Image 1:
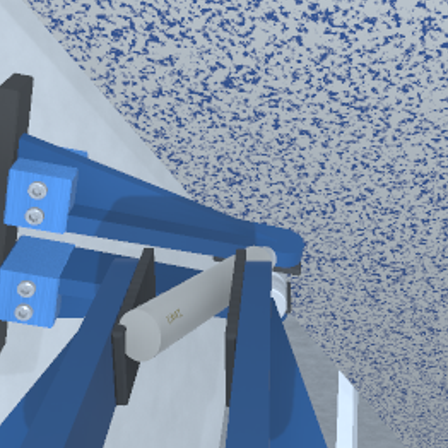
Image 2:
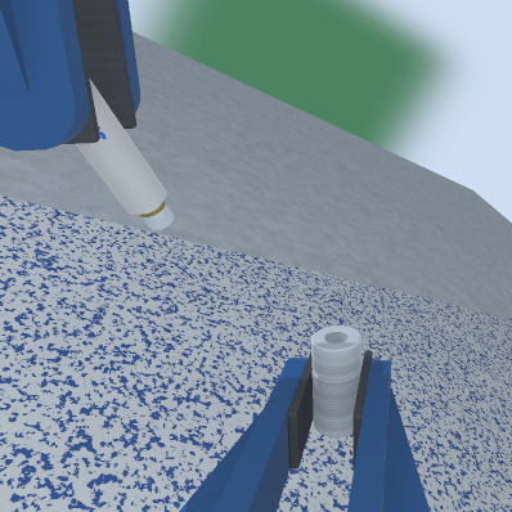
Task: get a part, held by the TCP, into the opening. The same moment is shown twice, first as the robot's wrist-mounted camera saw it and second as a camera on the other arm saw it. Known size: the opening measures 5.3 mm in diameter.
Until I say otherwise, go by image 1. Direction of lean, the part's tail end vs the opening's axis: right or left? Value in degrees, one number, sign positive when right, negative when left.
-22

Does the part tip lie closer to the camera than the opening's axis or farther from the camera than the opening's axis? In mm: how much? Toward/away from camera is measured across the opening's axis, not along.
34 mm closer

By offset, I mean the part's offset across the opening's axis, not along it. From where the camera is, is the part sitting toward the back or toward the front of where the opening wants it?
front

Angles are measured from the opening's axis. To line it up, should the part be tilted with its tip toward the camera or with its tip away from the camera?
Tilt it 18° with its tip toward the camera.

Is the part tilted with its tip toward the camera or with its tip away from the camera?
It's tilted 18° with its tip away from the camera.

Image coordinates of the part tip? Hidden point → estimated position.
(266, 257)

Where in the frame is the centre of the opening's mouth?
(266, 306)

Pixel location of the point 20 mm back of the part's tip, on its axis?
(225, 282)

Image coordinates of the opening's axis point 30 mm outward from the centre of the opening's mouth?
(262, 389)

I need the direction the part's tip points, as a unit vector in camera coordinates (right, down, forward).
[0.38, 0.04, 0.92]

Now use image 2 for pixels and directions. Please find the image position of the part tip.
(162, 222)

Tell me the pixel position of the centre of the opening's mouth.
(336, 336)

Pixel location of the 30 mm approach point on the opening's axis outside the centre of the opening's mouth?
(334, 210)

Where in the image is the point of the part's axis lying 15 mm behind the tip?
(119, 163)

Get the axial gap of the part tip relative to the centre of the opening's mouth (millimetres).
28

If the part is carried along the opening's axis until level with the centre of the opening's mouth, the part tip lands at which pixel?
(176, 347)

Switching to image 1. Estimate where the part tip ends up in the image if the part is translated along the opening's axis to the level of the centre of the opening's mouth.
(269, 194)

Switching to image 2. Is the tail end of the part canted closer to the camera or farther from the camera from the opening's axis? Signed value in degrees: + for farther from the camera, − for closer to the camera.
-21

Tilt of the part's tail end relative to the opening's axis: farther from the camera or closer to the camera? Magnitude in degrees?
21 degrees closer
